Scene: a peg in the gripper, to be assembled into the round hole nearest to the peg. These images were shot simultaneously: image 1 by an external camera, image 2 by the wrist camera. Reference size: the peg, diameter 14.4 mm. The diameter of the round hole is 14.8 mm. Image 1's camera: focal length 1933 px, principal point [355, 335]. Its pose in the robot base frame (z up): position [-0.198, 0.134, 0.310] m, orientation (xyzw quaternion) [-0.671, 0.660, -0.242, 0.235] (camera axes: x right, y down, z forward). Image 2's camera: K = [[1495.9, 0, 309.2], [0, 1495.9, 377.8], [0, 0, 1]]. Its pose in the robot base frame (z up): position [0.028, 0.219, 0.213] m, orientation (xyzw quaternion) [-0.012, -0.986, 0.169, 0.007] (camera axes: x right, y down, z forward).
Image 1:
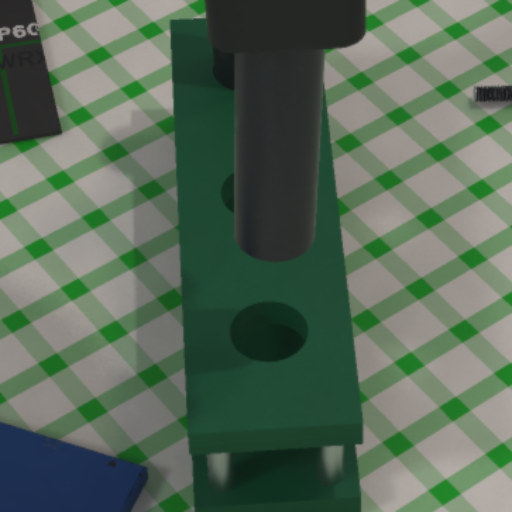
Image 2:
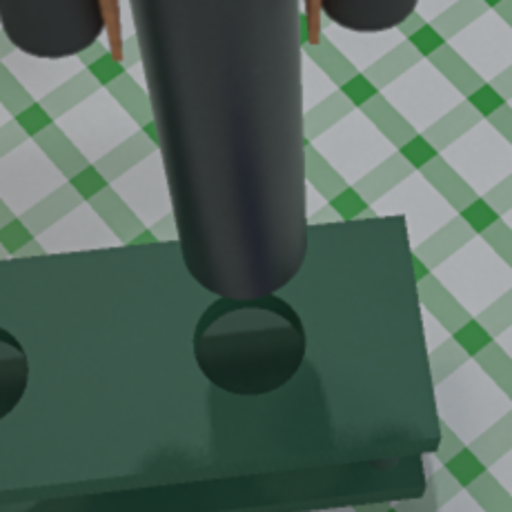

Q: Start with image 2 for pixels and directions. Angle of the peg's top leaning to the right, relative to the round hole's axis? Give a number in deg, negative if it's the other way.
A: -1
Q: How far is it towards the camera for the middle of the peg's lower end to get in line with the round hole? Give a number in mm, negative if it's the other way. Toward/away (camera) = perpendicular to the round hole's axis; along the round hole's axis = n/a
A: 1.5
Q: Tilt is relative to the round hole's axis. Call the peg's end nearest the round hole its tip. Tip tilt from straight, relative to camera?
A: 2° toward the camera.
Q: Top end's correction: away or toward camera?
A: toward
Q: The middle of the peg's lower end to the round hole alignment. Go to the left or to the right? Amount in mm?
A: Left, 0.3 mm
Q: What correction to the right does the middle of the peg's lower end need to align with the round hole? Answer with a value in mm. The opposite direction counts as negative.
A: -0.3
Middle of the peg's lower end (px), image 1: [274, 232]
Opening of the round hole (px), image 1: [268, 331]
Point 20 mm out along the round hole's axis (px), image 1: [266, 260]
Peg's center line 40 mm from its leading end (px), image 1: [279, 60]
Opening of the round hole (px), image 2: [249, 341]
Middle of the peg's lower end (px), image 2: [244, 241]
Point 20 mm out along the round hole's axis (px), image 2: [244, 281]
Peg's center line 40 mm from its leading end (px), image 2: [219, 36]
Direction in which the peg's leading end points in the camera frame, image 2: [0.01, 0.37, 0.93]
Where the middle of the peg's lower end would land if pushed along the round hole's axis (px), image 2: [250, 330]
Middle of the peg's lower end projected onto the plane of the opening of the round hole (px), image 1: [277, 332]
